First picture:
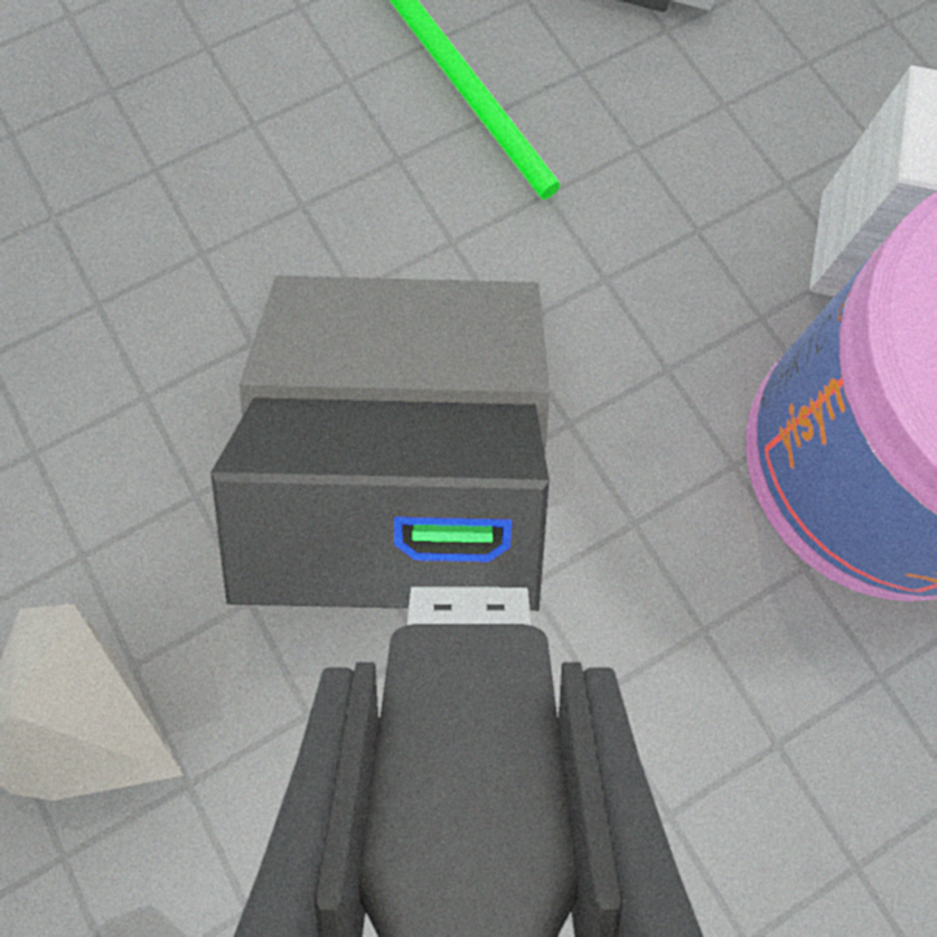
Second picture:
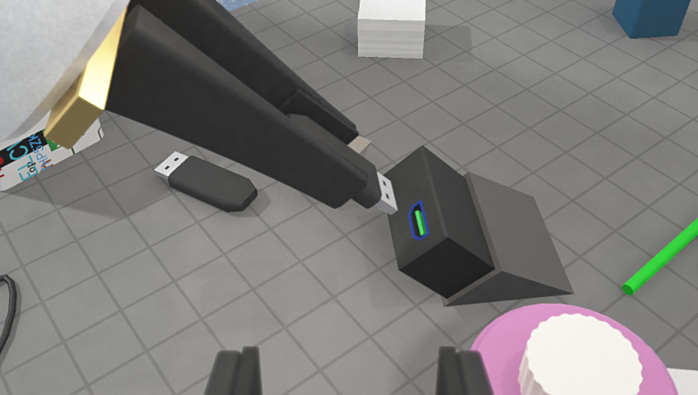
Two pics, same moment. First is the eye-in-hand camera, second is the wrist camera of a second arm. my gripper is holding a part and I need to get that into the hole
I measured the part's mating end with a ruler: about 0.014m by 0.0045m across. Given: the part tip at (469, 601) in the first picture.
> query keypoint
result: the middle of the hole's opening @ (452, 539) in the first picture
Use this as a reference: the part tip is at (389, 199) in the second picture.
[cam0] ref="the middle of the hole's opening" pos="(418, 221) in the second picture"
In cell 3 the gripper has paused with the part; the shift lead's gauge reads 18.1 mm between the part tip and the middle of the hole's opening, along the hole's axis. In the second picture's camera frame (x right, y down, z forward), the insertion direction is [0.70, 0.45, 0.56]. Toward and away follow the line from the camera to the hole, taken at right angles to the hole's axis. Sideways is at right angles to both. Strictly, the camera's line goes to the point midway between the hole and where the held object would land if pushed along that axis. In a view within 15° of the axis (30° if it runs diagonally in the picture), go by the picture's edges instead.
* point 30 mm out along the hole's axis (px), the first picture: (448, 680)
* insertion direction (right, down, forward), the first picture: [0.00, -0.45, 0.89]
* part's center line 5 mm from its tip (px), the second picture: (379, 192)
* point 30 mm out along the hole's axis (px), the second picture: (359, 181)
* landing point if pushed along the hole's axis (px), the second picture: (424, 223)
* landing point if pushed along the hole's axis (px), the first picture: (469, 526)

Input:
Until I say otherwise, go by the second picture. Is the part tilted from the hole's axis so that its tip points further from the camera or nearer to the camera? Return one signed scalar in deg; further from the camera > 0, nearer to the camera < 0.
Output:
-0.1

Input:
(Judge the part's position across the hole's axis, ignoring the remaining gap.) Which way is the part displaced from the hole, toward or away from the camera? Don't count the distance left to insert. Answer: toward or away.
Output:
toward

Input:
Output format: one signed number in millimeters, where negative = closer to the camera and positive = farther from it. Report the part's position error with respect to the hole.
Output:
-3.1

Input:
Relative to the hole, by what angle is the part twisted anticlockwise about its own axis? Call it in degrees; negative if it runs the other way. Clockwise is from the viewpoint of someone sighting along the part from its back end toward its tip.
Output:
1.5

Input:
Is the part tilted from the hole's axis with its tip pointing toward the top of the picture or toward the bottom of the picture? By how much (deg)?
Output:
down, 0.3°

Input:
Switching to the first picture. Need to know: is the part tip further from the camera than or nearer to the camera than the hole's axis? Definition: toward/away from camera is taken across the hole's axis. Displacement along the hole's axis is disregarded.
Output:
nearer
